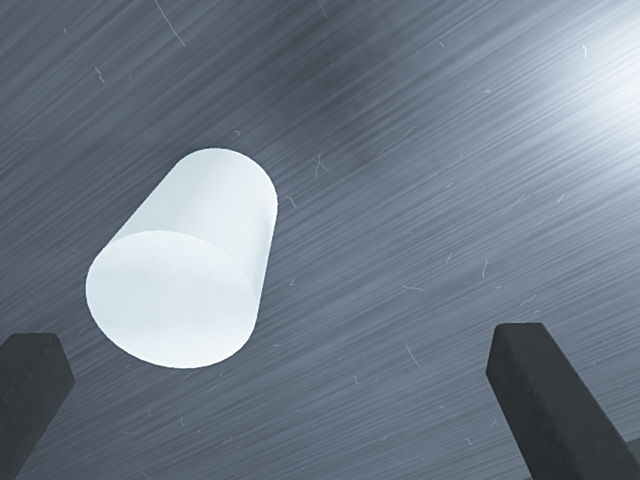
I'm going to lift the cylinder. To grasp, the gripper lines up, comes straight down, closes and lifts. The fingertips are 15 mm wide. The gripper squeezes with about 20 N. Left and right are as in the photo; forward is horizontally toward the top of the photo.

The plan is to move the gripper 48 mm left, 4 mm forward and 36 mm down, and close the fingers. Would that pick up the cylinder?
Yes

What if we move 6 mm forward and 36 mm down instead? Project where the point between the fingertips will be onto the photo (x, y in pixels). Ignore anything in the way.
[287, 244]

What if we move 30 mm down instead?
[286, 275]

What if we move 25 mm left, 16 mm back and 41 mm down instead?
[209, 298]

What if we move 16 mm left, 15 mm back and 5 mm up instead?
[204, 418]
